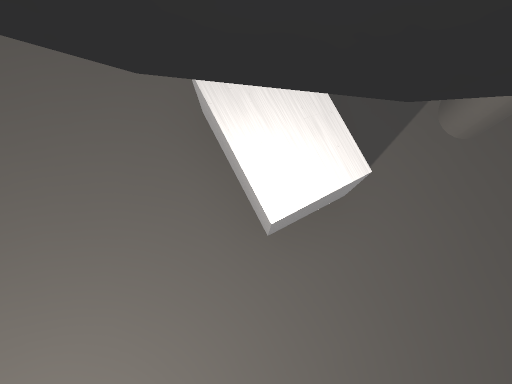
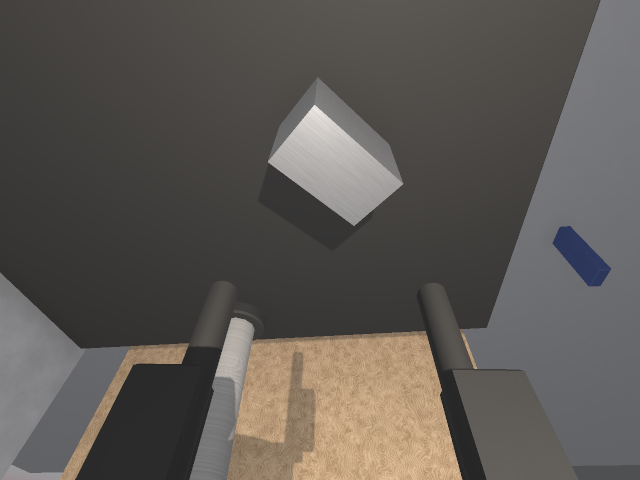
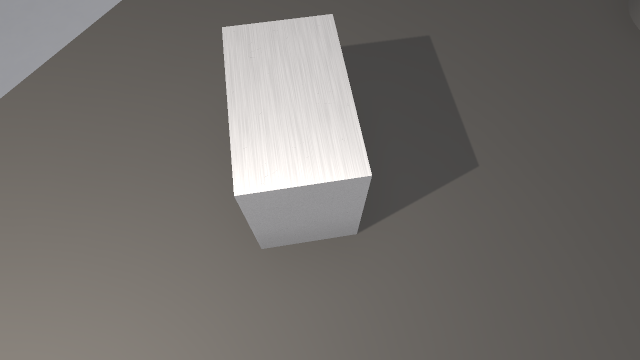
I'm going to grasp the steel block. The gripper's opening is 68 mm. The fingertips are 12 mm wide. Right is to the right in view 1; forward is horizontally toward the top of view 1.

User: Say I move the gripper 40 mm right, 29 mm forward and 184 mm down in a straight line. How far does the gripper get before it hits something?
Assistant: About 176 mm
